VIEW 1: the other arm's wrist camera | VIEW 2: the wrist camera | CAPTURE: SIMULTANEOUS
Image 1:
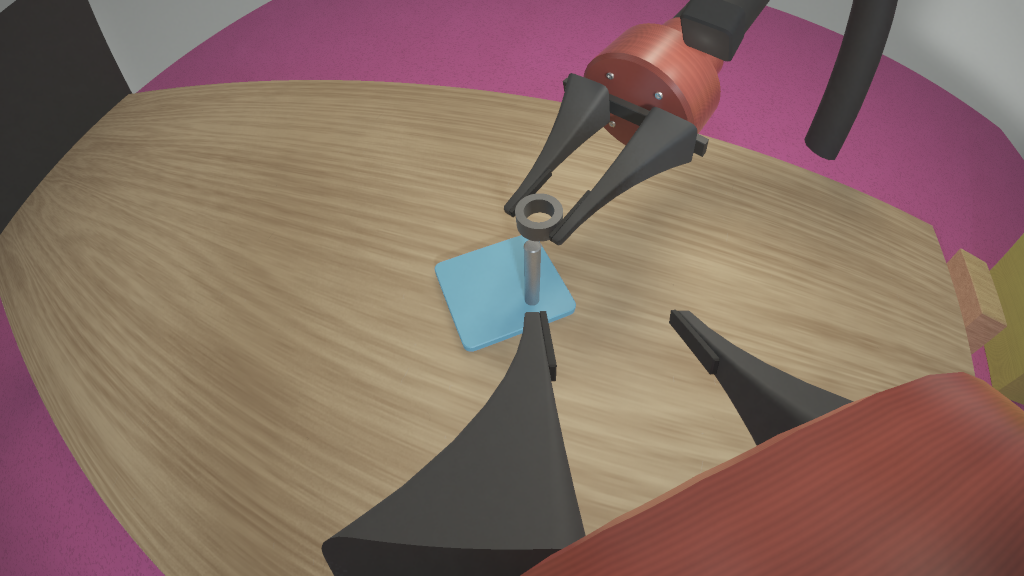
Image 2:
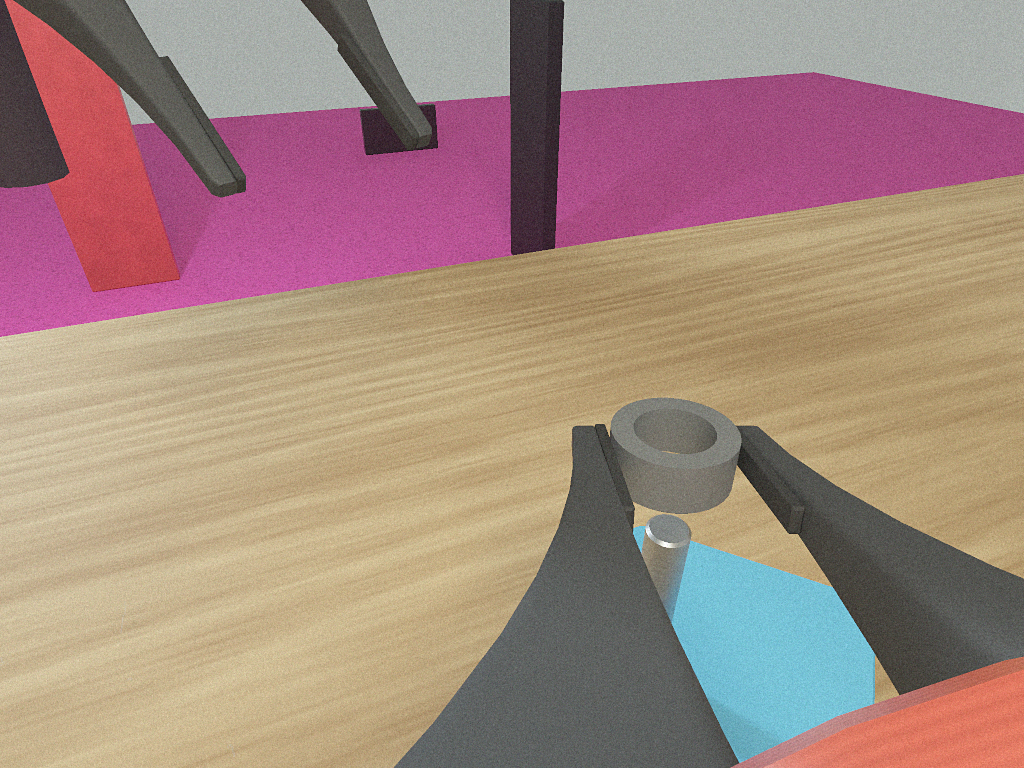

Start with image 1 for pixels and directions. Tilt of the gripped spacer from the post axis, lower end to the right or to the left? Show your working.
Lower end at (539, 223)
10 mm back along its center line: (539, 211)
If it were straight, that would be at (539, 211)
The difference has a component of 0.9 px to the left
At about 1.86 px/mm, that's 0.9 / 1.86 = 0.5 mm
Its top leans asin(0.5 / 10) = 3° that way, so its lower end points to the right
So: right

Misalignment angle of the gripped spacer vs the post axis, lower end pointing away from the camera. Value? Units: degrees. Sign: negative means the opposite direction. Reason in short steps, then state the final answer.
If it were straight, the gripped spacer would be seen about 44° from end-on
It's seen about 40° from end-on
Its top leans 44 - 40 = 4° nearer to the camera, so its lower end points further from the camera
So: 4

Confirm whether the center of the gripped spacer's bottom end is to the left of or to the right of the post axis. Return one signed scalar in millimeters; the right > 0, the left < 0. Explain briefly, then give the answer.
Lower end at (539, 223), post at (532, 245)
Gap along the axis ≈ 18.8 mm
Pushed straight on, it lands at (539, 245)
Its miss has a component of 6.6 px to the right
Scale that way ≈ 1.69 px/mm
Offset = 6.6 / 1.69 = 3.9 mm
So: 3.9
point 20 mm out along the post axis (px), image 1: (532, 221)
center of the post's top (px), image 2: (668, 528)
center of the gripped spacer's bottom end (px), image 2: (668, 474)
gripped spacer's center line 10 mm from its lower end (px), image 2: (674, 434)
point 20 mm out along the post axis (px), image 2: (681, 462)
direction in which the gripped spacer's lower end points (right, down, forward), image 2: [0.01, 0.87, 0.50]
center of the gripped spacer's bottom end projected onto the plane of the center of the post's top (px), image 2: (657, 536)

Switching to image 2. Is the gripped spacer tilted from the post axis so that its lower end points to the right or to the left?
right

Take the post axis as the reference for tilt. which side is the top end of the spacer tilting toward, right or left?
left
